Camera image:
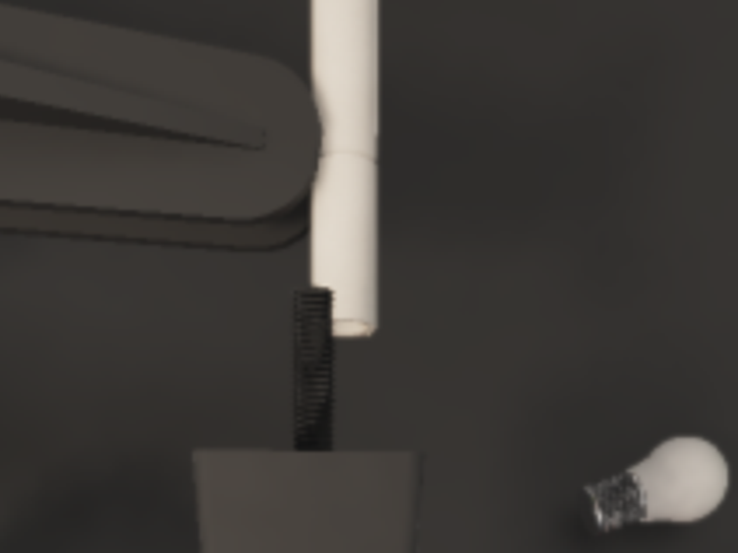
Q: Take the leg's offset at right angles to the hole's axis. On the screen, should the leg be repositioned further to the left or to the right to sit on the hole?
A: It should be repositioned further to the right.
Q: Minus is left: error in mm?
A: -4 mm
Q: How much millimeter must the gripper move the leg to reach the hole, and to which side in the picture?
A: 4 mm to the right
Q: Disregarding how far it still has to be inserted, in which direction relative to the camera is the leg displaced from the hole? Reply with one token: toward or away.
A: toward
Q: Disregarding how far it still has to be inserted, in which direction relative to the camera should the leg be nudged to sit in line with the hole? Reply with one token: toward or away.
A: away
